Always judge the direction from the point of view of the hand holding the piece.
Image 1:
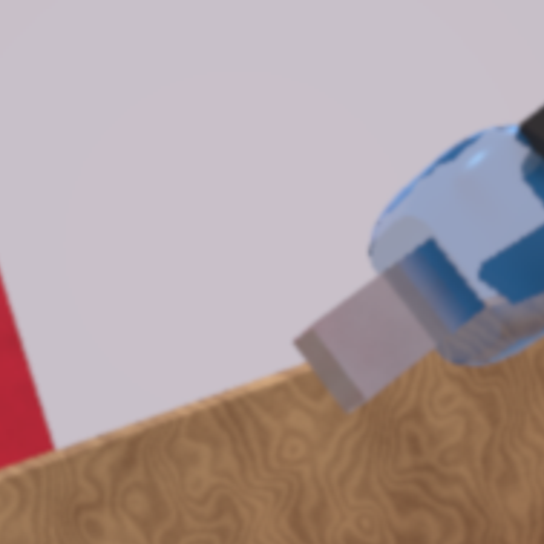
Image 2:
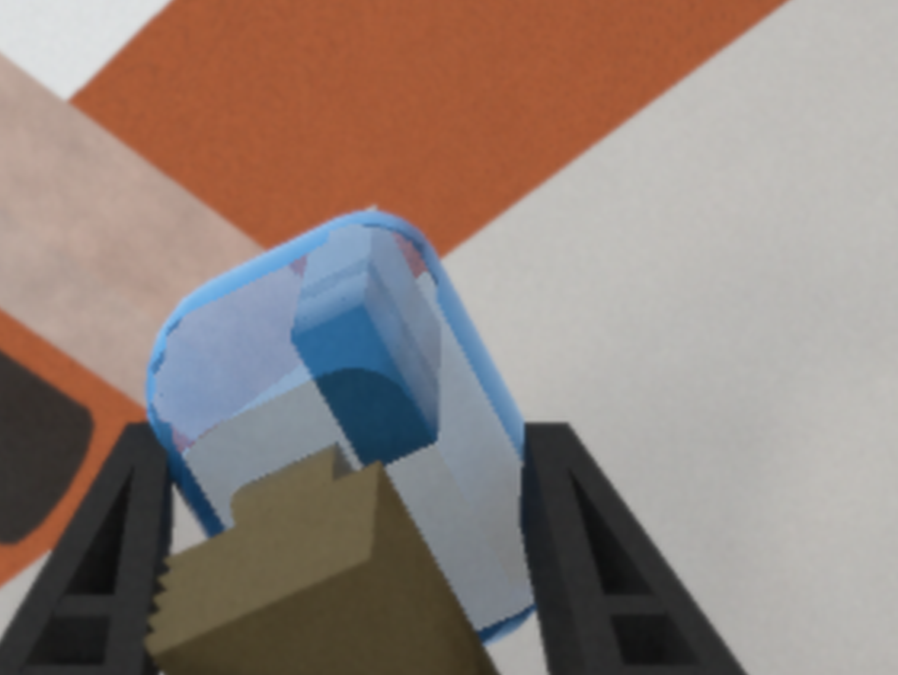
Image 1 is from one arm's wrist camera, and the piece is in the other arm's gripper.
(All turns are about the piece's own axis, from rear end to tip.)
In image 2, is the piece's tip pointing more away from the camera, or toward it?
Away
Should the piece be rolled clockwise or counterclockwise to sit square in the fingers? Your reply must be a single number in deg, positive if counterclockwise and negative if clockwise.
-28.5
